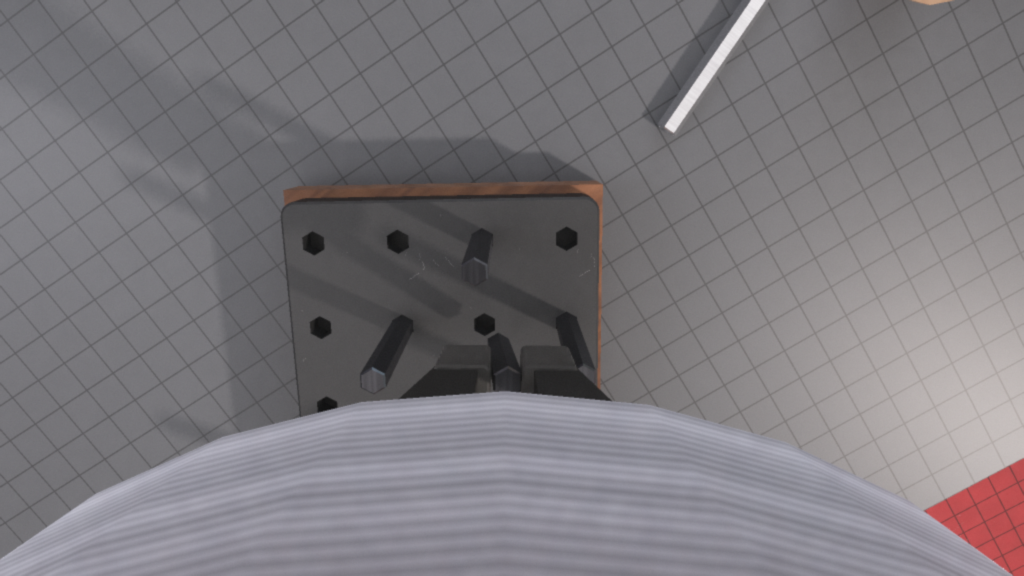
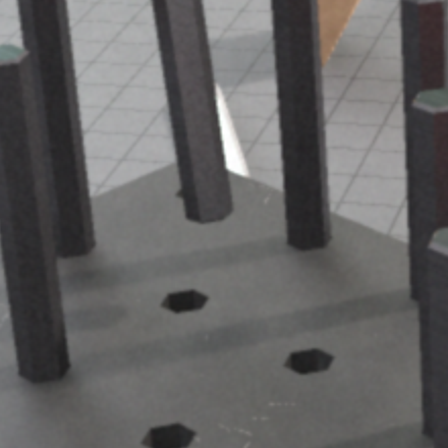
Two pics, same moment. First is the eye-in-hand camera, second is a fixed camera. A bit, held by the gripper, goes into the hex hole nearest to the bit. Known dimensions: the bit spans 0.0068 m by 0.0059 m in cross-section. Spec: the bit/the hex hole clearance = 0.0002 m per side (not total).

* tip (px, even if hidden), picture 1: (498, 344)
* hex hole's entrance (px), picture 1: (484, 324)
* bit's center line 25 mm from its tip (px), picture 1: (501, 359)
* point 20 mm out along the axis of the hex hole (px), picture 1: (482, 345)
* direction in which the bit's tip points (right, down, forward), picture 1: [-0.06, -0.06, 1.00]
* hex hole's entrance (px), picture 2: (184, 301)
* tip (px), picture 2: (210, 217)
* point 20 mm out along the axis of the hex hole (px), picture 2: (172, 175)
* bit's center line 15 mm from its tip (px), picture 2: (194, 114)
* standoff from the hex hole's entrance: 12.6 mm
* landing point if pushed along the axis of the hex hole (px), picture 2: (217, 295)
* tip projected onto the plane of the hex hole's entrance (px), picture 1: (498, 331)
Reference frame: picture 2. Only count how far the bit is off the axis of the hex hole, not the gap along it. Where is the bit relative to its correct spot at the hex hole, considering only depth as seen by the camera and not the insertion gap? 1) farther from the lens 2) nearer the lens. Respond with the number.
1
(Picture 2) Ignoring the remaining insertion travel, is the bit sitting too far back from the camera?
Yes.
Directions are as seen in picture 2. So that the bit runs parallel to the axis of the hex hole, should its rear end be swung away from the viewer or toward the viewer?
toward
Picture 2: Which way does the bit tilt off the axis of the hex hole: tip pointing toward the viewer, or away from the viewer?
toward
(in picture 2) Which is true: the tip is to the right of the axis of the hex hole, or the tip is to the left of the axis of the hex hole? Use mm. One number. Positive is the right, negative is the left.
+4.7
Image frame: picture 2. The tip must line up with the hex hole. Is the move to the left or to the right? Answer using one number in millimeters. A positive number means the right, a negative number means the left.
-4.7
